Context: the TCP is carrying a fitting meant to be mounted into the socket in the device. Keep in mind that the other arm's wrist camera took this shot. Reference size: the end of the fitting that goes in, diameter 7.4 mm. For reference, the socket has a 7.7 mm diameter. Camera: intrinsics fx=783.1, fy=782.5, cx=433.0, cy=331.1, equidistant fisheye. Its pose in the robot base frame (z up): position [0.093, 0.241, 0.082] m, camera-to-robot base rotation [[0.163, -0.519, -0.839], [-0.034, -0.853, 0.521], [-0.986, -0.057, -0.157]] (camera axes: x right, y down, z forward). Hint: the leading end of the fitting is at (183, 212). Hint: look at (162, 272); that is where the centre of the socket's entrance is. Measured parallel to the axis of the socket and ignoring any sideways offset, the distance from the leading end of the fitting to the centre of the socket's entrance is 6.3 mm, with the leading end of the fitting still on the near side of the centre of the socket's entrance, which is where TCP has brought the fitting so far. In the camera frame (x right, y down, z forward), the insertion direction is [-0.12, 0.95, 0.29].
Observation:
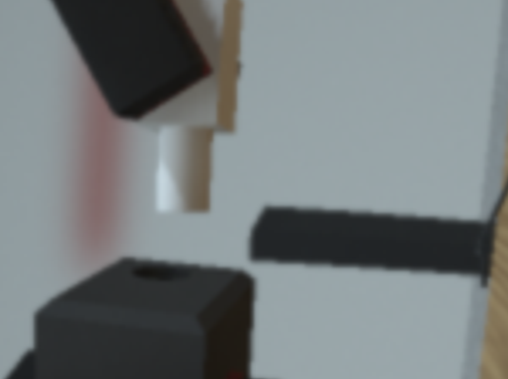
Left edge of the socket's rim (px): (132, 271)
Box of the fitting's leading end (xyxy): [157, 211, 209, 212]
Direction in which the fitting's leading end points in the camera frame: [-0.04, 0.99, 0.13]
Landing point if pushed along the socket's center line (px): (181, 256)
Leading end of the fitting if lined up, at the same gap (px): (164, 224)

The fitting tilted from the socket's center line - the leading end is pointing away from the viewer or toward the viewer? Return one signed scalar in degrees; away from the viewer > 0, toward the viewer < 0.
-10

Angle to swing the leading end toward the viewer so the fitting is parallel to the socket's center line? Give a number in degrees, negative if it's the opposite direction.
-10

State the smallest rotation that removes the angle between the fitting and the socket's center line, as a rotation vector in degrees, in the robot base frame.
[-2, 2, -10]

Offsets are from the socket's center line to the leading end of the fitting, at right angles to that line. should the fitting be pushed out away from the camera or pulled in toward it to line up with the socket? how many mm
pulled in toward the camera, 9.9 mm

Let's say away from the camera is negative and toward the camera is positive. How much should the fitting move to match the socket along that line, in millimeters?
+9.9 mm

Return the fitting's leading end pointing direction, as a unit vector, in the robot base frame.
[-0.63, -0.78, -0.04]

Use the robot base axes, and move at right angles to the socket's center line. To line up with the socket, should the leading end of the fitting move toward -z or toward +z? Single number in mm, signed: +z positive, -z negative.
0.7
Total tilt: 10°
